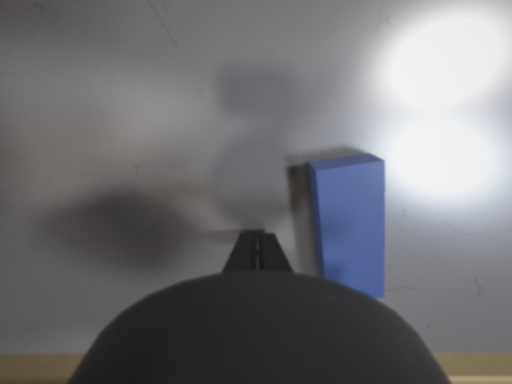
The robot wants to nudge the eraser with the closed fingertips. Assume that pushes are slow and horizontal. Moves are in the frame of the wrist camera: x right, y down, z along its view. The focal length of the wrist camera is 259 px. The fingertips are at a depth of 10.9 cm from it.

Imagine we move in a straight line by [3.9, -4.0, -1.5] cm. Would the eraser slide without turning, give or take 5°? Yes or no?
No

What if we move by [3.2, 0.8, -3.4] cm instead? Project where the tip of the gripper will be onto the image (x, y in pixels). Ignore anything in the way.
[366, 292]

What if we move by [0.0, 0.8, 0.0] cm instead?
[257, 260]

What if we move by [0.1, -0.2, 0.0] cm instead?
[259, 237]
